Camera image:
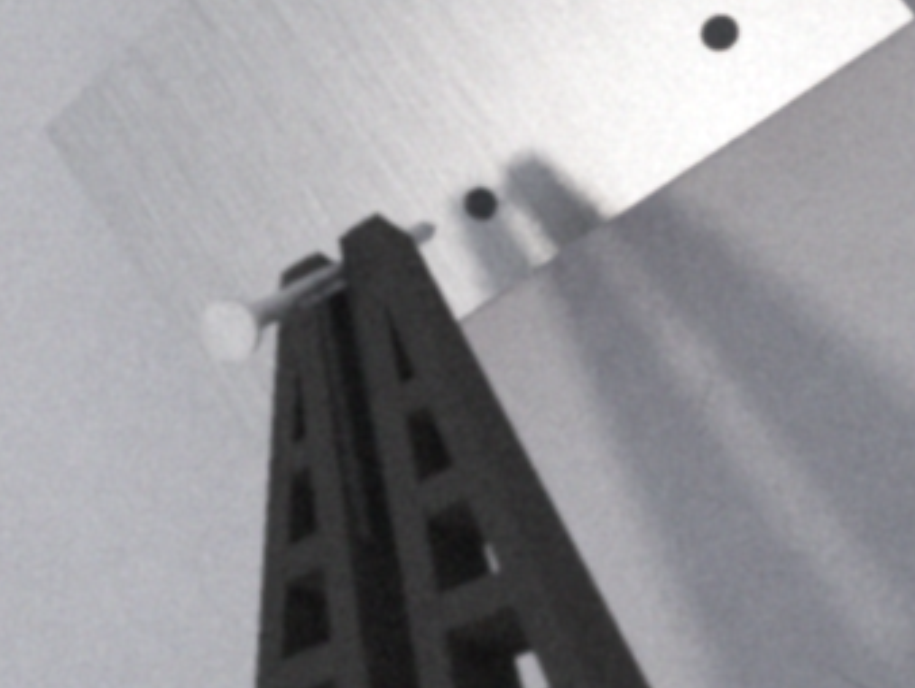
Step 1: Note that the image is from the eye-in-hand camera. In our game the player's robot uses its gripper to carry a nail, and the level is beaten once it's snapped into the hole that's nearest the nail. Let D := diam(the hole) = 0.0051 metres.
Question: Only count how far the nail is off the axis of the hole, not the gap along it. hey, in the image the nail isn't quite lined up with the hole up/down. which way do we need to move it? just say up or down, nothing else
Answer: up
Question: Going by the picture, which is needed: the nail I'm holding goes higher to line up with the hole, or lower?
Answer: higher
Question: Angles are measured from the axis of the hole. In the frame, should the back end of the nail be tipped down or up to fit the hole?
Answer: up
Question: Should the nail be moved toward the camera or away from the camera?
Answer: toward the camera
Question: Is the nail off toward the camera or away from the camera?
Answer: away from the camera
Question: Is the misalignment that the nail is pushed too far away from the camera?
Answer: Yes
